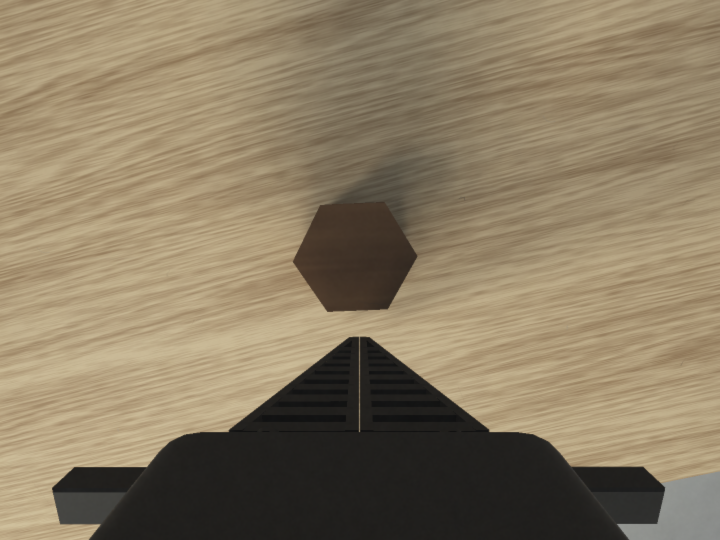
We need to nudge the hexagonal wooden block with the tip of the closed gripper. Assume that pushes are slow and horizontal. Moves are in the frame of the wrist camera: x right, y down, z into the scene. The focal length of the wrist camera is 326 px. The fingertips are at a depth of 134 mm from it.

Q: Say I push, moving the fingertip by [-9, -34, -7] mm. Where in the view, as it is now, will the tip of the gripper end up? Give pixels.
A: [335, 263]

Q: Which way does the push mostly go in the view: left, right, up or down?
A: up

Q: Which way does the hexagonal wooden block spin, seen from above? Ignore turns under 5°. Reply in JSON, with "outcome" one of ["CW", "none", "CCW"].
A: {"outcome": "CW"}

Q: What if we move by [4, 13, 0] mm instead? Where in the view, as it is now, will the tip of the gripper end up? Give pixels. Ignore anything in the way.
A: [369, 378]
